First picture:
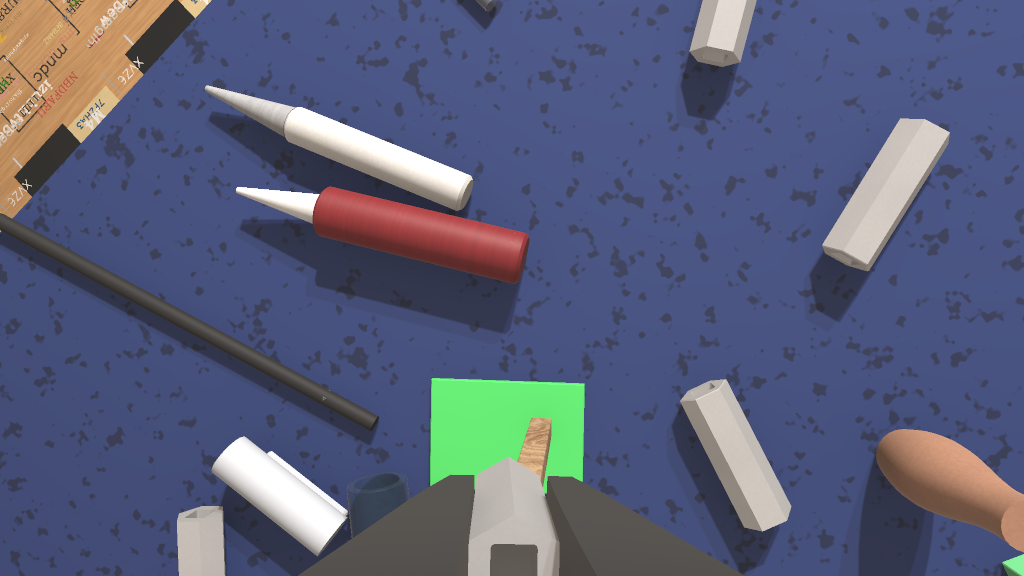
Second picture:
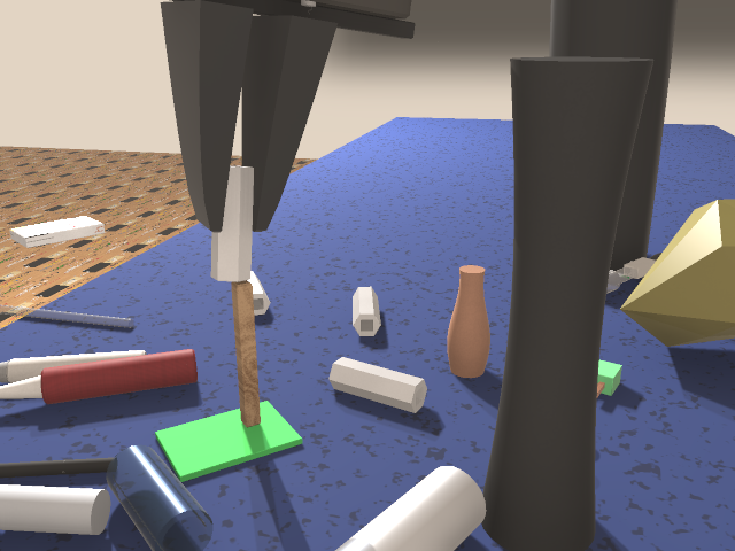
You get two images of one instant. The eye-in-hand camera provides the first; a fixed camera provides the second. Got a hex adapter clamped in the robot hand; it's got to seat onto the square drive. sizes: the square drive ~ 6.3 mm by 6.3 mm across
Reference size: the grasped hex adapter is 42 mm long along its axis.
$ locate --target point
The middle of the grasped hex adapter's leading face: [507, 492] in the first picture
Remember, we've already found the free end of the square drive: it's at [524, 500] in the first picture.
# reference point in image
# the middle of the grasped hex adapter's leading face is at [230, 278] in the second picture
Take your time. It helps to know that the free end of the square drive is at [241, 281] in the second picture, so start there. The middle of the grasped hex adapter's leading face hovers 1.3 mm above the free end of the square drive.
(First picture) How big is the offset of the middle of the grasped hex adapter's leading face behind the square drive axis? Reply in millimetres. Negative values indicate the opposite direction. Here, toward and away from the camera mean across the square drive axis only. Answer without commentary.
-1

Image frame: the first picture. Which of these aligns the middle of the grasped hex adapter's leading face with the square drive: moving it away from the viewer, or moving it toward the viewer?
Away

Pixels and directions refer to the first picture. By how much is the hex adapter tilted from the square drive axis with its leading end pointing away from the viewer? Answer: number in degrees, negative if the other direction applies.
8

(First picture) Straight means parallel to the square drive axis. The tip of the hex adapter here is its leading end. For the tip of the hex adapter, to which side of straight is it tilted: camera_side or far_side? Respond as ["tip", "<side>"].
["tip", "far_side"]

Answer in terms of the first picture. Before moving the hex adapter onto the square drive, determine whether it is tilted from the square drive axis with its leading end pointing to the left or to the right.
Left

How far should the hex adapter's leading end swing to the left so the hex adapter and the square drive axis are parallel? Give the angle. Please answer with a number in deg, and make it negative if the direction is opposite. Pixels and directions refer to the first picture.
-6
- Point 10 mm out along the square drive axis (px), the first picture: [519, 519]
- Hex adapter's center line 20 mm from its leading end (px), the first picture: [510, 521]
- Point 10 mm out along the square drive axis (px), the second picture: [239, 256]
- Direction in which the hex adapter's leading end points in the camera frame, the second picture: [-0.06, 0.98, 0.18]
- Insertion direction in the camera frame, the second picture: [0.00, 0.94, 0.33]
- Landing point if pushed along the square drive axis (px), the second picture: [231, 281]
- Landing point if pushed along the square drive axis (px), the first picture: [508, 490]

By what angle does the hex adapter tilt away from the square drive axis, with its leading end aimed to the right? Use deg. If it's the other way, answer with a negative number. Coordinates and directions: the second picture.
-5

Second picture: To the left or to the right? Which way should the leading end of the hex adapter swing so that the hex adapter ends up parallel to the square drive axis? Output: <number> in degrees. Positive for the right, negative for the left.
5
